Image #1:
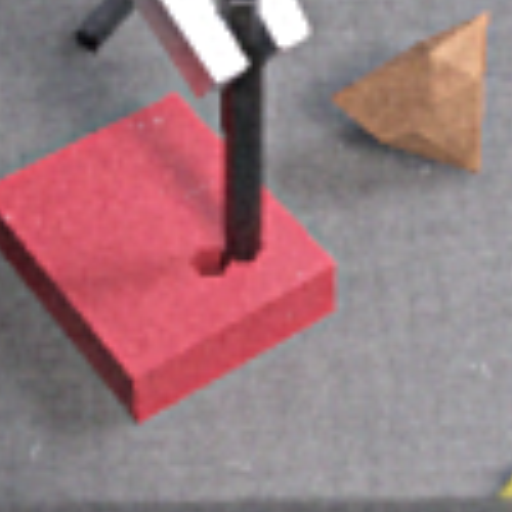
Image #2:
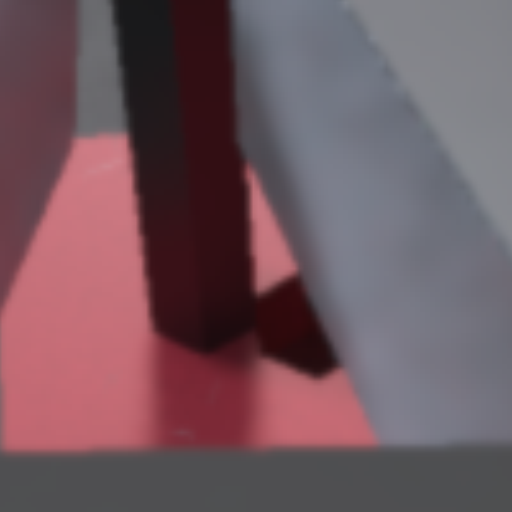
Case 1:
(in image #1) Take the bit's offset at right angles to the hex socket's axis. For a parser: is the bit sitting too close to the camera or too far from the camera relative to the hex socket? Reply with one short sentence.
It is too far from the camera.

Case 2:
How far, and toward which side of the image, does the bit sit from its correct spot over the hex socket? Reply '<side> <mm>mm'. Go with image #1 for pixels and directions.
right 5.7mm

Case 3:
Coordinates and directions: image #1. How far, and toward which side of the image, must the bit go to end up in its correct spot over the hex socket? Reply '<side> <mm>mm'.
left 5.7mm

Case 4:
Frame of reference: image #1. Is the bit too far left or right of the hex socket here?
right
